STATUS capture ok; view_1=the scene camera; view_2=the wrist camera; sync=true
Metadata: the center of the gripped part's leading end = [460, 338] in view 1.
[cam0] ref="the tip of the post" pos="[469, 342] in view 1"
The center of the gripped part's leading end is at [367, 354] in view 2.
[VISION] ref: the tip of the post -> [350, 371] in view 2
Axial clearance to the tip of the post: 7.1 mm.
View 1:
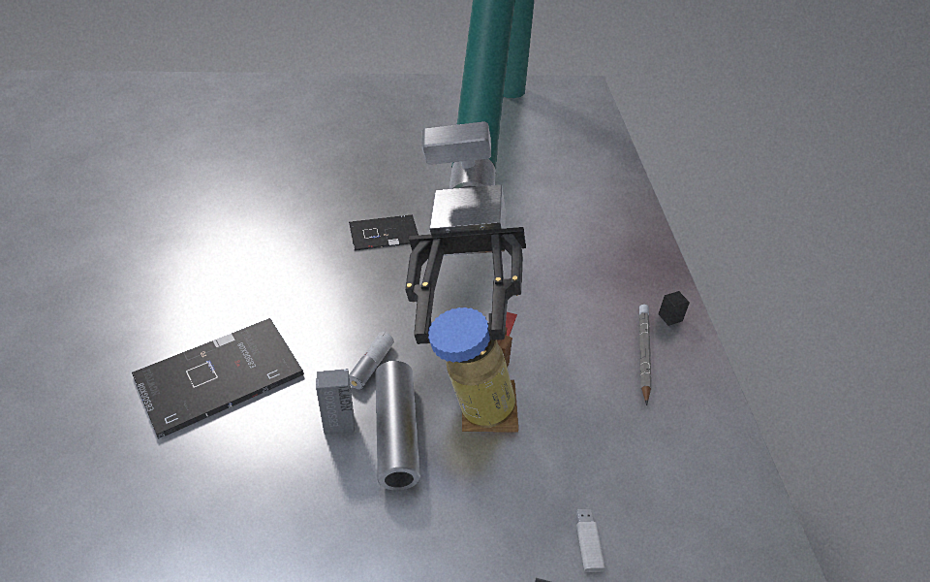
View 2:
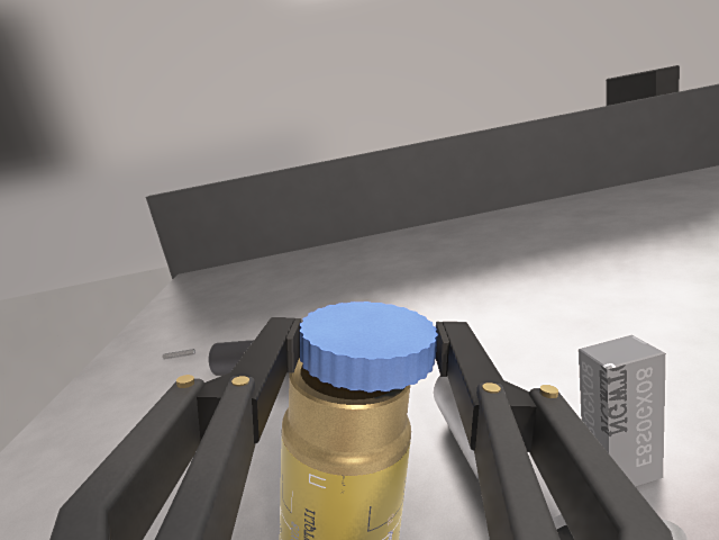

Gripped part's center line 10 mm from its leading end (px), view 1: [458, 331]
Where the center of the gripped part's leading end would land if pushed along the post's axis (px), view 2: [365, 371]

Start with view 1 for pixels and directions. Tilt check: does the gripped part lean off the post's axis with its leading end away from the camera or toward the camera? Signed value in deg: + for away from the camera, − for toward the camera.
0.5

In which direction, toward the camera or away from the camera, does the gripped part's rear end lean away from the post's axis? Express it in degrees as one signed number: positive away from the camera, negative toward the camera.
-0.5
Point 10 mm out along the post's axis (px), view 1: [466, 335]
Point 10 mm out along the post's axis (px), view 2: [352, 348]

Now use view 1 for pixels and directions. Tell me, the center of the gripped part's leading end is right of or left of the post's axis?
Left

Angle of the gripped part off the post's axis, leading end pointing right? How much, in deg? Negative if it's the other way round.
-1.6
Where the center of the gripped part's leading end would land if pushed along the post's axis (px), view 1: [462, 344]
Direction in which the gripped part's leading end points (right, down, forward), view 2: [-0.04, 0.96, 0.29]
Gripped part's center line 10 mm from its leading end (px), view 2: [368, 331]
